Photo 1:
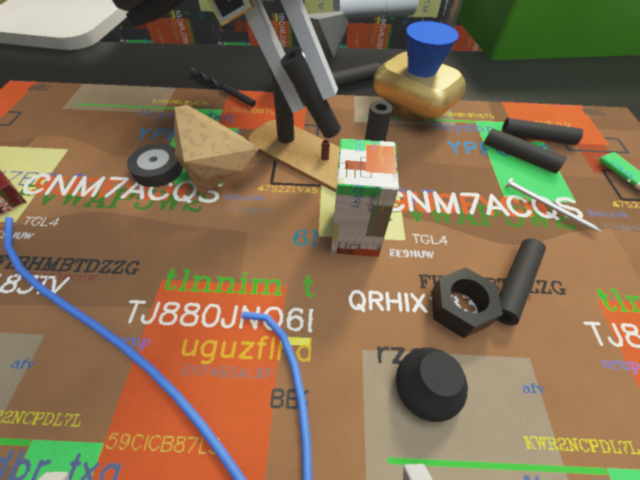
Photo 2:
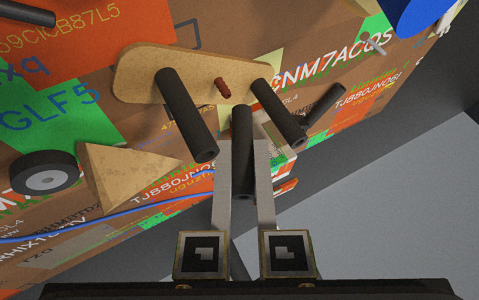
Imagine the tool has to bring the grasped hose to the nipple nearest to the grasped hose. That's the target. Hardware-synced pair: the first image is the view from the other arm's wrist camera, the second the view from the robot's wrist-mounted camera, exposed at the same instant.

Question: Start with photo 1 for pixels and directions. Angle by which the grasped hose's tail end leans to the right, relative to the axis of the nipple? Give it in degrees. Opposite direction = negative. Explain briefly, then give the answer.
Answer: Leading end at (332, 131)
30 mm back along its center line: (308, 88)
If it were straight, that would be at (335, 81)
The difference has a component of 26.6 px to the left
At about 1.94 px/mm, that's 26.6 / 1.94 = 13.7 mm
Its tail end leans asin(13.7 / 30) = 27° that way, so its leading end points to the right
Answer: -27
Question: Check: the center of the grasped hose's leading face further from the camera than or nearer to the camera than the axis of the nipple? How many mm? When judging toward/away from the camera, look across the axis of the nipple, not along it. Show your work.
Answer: Photo 1: leading end at (332, 131), nipple at (325, 141)
Photo 2: leading end at (241, 109), nipple at (227, 96)
Let g be the gap along the axis, d the offset away from photo 1's camera, and s the offset to the right in photo 1
s ≈ 3.5 mm
In photo 1 it looks 5.9 mm out along the axis: 0.79 g + 0.61 d - 0.01 s = 5.9
In photo 2 it looks 10.0 mm out along the axis: 0.82 g - 0.54 d + 0.18 s = 10.0
Solving: g = 9.6 mm, d = -2.7 mm
Answer: Nearer, 2.7 mm
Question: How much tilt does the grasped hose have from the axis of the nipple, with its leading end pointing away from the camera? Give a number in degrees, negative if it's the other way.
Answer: 3
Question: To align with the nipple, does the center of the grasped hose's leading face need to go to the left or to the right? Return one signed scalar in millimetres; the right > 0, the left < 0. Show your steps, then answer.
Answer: Leading end at (332, 131), nipple at (325, 141)
Gap along the axis ≈ 9.6 mm
Pushed straight on, it lands at (331, 144)
Its miss has a component of 5.7 px to the right
Scale that way ≈ 1.65 px/mm
Offset = 5.7 / 1.65 = 3.5 mm
Answer: -3.5
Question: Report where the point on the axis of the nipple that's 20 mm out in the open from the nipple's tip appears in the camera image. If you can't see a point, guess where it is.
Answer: (327, 112)
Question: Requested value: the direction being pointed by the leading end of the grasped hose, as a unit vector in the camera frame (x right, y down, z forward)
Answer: [0.44, 0.51, 0.74]
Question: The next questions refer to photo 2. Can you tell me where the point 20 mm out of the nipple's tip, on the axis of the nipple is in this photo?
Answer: (245, 124)
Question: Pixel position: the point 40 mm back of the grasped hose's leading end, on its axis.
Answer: (243, 180)
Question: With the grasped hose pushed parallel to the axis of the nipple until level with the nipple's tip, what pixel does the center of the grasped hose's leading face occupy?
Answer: (233, 97)
